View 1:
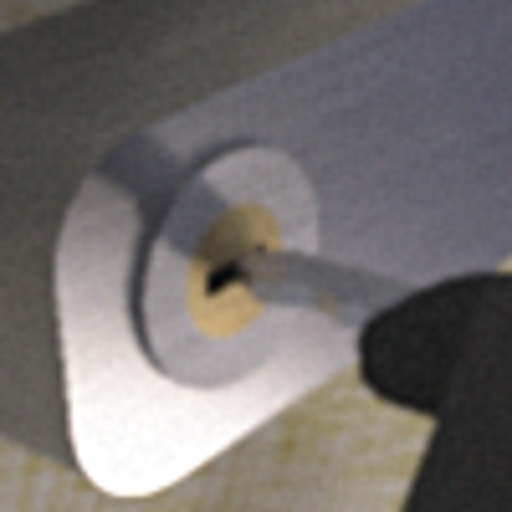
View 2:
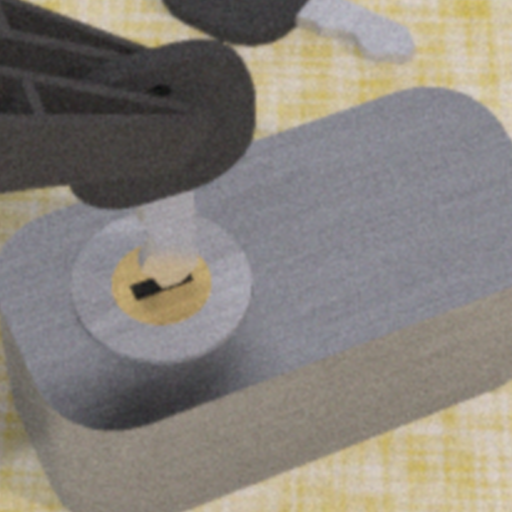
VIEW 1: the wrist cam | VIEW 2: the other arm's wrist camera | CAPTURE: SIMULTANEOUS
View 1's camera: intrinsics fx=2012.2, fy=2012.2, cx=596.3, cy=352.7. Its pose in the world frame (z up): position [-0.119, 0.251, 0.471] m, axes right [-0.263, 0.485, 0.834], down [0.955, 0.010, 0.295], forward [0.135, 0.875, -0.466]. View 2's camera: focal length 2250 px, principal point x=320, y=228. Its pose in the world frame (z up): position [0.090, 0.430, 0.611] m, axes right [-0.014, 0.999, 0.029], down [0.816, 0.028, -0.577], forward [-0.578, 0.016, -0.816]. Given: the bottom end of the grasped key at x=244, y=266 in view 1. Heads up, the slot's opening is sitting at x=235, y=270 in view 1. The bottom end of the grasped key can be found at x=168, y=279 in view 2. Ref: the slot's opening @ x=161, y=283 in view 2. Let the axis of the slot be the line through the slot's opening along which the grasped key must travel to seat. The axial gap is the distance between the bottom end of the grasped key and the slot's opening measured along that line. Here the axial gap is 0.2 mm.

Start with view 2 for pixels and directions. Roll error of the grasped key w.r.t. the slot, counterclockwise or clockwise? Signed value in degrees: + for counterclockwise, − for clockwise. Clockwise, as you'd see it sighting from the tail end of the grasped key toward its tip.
-3
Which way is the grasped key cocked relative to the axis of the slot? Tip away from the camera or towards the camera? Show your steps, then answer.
Tip at x=168, y=279
30 mm back along its center line: x=158, y=144
If it were straight, that would be at x=162, y=153
The difference has a component of 8.8 px away from the camera
At about 5.99 px/mm, that's 8.8 / 5.99 = 1.5 mm
Its tail end leans asin(1.5 / 30) = 3° that way, so its tip points towards the camera
Final answer: towards
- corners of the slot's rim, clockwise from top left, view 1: x=204, y=274, x=264, y=241, x=266, y=266, x=206, y=300
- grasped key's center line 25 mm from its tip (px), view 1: x=439, y=325
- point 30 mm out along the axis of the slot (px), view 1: x=472, y=357
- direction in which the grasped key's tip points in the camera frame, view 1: [-0.84, -0.25, 0.49]
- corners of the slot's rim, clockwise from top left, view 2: x=128, y=285, x=186, y=264, x=194, y=280, x=136, y=301
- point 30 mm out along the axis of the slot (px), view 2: x=155, y=157
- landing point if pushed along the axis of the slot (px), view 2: x=168, y=280
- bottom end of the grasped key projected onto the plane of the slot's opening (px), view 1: x=242, y=265
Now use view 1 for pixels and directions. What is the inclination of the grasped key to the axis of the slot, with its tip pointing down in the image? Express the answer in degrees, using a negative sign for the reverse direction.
2
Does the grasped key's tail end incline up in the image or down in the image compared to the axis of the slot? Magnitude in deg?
up, 2°
